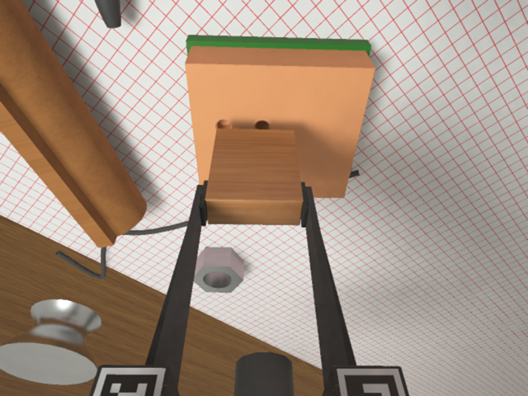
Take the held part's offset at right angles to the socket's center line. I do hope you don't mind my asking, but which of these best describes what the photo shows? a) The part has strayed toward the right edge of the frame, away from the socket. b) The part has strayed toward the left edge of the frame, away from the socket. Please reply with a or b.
a
